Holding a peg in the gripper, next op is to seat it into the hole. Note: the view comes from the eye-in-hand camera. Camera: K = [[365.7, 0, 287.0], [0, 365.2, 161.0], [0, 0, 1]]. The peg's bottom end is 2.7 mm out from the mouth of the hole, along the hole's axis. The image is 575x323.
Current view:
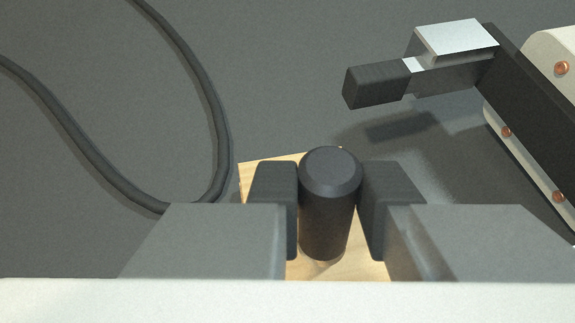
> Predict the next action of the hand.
It's lined up and straight, so slide it straight in.
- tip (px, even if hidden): (322, 240)
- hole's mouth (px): (321, 243)
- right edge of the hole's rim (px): (345, 247)
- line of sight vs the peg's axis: 26°
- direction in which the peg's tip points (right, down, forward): [0.02, 0.62, 0.79]
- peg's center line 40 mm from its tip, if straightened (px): (330, 167)
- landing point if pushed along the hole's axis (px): (321, 244)
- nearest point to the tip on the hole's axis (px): (322, 240)
